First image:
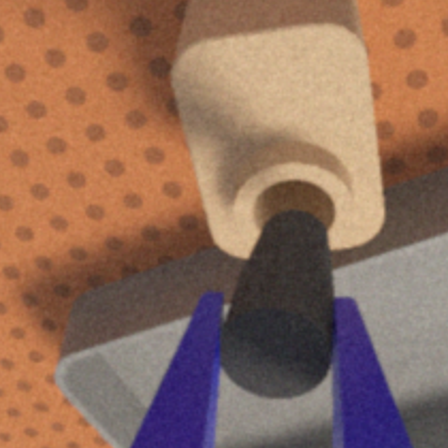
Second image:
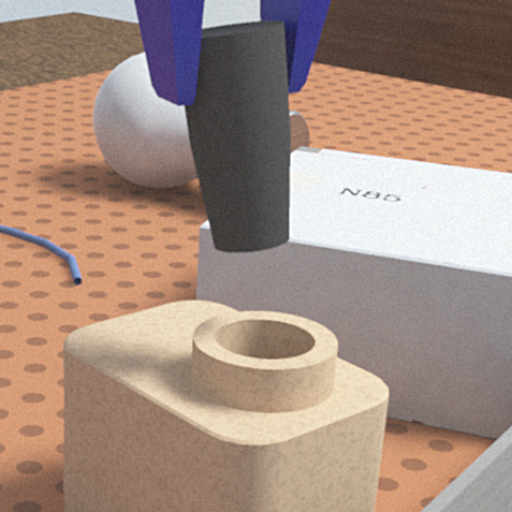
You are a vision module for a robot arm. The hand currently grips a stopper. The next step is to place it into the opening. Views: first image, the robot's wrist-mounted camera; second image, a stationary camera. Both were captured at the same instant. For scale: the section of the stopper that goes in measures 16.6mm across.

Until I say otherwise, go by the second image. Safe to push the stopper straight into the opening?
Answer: No. Swing the stopper's back end 10° right and 4° closer to the camera, pivoting on its leading end. Shift the stopper 3 mm right and 5 mm closer to the camera. Then guide it straight in.
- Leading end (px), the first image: (295, 239)
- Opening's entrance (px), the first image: (294, 213)
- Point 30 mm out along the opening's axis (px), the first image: (295, 316)
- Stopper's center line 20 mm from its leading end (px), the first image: (284, 300)
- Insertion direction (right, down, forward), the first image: [0.00, -0.64, 0.77]
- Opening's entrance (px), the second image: (265, 338)
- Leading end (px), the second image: (251, 242)
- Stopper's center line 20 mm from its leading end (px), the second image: (238, 123)
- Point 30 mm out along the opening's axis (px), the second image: (277, 166)
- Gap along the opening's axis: 16 mm
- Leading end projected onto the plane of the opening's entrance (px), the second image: (246, 326)
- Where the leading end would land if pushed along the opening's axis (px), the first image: (294, 190)
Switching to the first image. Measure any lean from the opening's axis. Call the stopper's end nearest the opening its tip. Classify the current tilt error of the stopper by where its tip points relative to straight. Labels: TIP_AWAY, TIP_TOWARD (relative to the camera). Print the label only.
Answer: TIP_AWAY
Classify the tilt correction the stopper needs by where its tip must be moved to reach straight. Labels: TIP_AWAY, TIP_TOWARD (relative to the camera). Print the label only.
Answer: TIP_TOWARD
